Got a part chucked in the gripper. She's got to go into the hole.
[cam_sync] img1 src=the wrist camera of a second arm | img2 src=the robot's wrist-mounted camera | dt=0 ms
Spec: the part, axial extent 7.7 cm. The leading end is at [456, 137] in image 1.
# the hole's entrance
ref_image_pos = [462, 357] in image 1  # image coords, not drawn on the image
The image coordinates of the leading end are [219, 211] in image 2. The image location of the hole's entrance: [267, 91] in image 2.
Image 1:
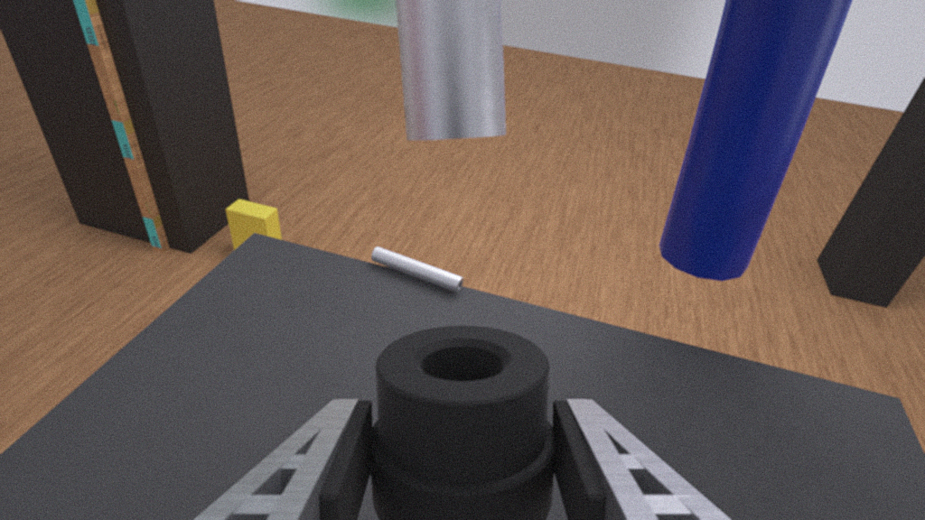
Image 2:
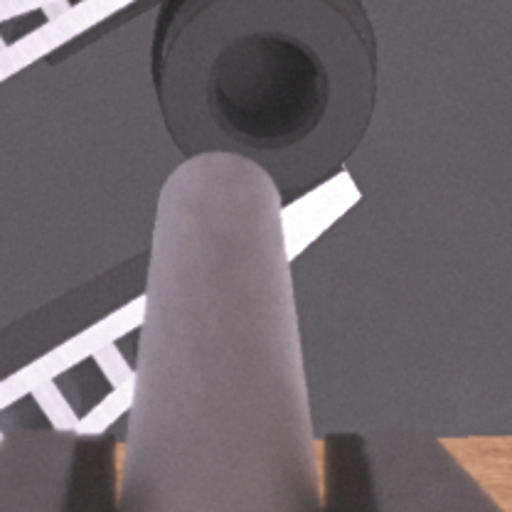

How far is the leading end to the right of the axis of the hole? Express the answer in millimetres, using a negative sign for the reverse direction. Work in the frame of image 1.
-1
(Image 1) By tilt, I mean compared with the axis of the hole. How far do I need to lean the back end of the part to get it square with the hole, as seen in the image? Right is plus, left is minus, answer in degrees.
3°
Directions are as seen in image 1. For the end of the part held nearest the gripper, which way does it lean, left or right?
left
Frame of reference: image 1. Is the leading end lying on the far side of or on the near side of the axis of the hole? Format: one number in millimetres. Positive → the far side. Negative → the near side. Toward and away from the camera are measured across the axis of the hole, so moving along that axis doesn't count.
-7
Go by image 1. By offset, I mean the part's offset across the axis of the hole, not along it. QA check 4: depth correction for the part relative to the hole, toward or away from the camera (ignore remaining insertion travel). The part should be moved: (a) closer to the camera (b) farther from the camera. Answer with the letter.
b
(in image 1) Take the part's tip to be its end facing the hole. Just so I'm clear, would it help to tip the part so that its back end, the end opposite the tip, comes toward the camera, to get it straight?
Yes
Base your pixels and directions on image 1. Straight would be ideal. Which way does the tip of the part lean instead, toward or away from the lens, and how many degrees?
Toward the lens, 2°
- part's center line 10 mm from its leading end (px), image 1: [451, 53]
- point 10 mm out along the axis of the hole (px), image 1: [462, 296]
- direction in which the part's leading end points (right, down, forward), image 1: [0.06, 0.97, 0.24]
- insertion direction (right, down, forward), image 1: [0.00, 0.96, 0.27]
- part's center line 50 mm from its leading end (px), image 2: [219, 435]
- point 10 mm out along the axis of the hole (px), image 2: [270, 115]
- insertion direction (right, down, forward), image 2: [0.01, -0.27, 0.96]
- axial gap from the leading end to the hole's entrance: 34 mm
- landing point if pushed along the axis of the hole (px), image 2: [218, 111]
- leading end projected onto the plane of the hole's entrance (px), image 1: [457, 378]
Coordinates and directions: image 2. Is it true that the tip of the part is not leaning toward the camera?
Yes
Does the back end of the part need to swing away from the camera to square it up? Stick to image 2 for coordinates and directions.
Yes
